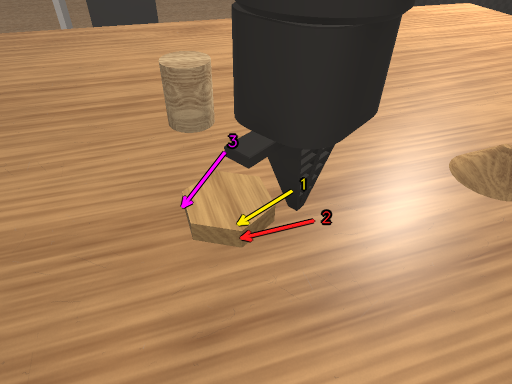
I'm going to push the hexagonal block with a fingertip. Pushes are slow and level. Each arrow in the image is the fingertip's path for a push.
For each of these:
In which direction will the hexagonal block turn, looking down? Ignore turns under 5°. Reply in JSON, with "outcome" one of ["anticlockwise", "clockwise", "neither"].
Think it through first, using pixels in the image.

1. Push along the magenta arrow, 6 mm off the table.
Center of mass: [228, 206]
Path: [224, 153] to [183, 206]
Looking along the push, its line passes 27 mm right of the center of mass.
Pushing on the right turns it counterclockwise.
Answer: {"outcome": "anticlockwise"}
